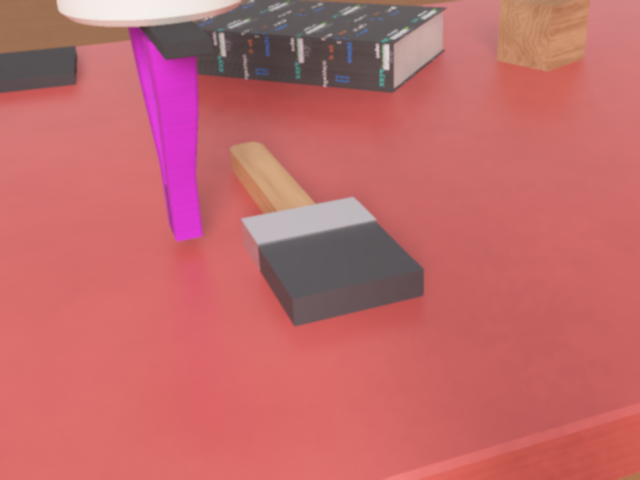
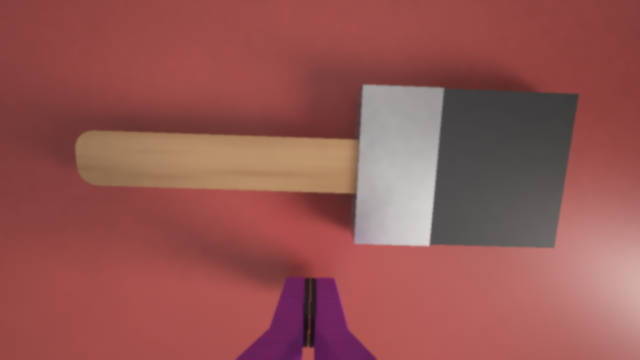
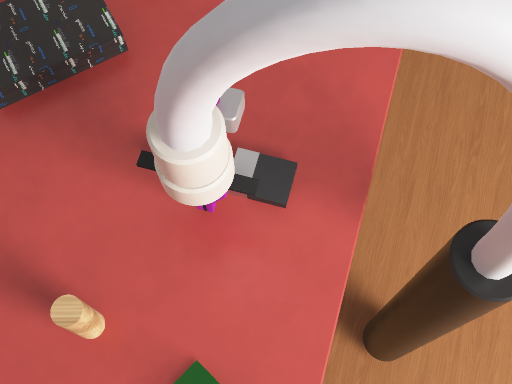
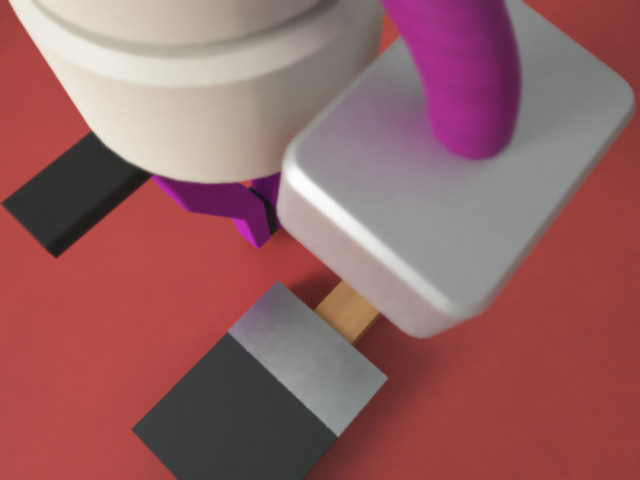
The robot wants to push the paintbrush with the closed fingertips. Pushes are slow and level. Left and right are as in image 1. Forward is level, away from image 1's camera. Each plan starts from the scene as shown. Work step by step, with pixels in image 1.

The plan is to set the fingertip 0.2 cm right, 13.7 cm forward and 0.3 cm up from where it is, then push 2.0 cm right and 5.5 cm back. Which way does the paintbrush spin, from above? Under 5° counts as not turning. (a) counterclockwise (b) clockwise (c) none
Center of mass: (303, 226)
Path: (223, 122) to (249, 154)
The line of the push goes through the center of mass.
That leaves almost no lever to turn it.
Answer: c

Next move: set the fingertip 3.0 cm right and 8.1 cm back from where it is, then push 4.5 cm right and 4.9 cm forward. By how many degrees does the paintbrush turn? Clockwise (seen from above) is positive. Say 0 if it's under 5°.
Center of mass: (303, 226)
Path: (235, 327) to (356, 257)
Looking along the push, its line passes 3.6 cm right of the center of mass.
Pushing on the right turns it counterclockwise.
Answer: -24

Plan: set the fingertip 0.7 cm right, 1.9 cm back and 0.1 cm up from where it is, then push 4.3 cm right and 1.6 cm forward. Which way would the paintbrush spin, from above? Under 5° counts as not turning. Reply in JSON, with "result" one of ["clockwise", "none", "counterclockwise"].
Center of mass: (303, 226)
Path: (195, 247) to (296, 227)
Looking along the push, its line passes 0.1 cm left of the center of mass.
That leaves almost no lever to turn it.
Answer: {"result": "none"}

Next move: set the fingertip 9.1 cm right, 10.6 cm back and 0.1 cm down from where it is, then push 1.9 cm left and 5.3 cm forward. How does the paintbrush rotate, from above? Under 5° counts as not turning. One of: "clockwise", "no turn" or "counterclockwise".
Center of mass: (303, 226)
Path: (415, 367) to (350, 286)
The line of the push goes through the center of mass.
That leaves almost no lever to turn it.
Answer: no turn

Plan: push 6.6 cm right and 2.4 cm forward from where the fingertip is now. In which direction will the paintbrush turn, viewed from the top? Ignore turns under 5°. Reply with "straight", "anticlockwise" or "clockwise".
Center of mass: (303, 226)
Path: (185, 230) to (332, 201)
Looking along the push, its line passes 2.1 cm left of the center of mass.
Pushing on the left turns it clockwise.
Answer: clockwise

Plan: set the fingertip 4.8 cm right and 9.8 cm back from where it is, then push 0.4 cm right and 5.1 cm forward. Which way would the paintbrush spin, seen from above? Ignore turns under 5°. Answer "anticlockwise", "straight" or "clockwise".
Center of mass: (303, 226)
Path: (283, 354) to (298, 277)
Looking along the push, its line passes 0.2 cm right of the center of mass.
That leaves almost no lever to turn it.
Answer: straight

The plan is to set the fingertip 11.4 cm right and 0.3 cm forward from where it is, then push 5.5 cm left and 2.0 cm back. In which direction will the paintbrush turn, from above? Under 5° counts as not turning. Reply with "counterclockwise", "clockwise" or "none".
Center of mass: (303, 226)
Path: (440, 217) to (317, 242)
Looking along the push, its line passes 1.6 cm left of the center of mass.
Pushing on the left turns it clockwise.
Answer: clockwise

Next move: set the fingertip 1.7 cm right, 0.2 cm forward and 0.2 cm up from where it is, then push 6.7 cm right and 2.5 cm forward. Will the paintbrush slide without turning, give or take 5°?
Center of mass: (303, 226)
Path: (224, 221) to (371, 192)
Looking along the push, its line passes 1.7 cm left of the center of mass.
Pushing on the left turns it clockwise.
Answer: No
